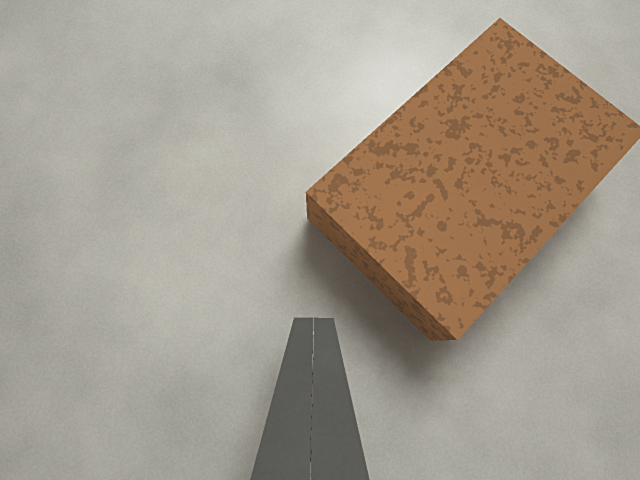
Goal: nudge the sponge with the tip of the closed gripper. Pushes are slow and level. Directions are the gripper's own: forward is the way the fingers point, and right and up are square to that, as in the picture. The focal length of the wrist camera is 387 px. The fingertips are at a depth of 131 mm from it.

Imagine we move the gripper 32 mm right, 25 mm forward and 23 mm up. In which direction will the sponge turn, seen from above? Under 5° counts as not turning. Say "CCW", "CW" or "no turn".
no turn
